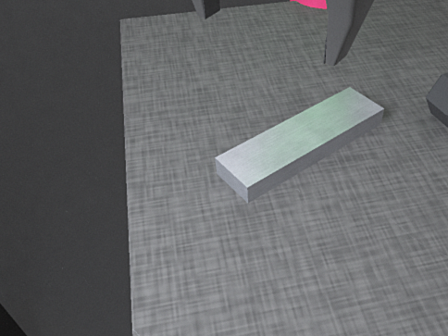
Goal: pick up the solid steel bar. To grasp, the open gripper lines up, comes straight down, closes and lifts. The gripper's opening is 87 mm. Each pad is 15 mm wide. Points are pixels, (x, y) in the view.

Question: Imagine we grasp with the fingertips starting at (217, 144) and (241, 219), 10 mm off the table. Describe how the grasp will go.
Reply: It slips out as the fingers close.
